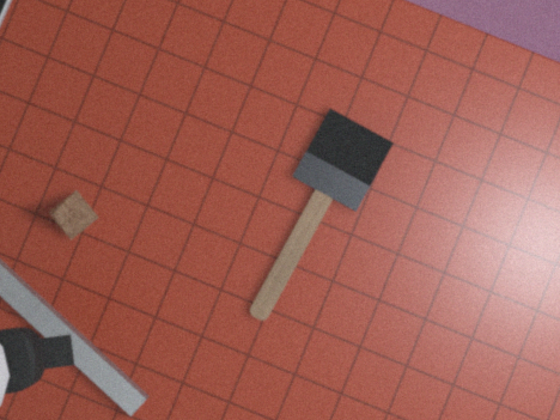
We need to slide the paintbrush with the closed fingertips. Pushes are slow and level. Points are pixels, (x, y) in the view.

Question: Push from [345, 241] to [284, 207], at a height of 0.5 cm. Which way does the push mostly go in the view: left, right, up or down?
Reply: left

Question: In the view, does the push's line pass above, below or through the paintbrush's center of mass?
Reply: Below it

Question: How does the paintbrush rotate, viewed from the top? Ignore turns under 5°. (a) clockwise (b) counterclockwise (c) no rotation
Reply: a
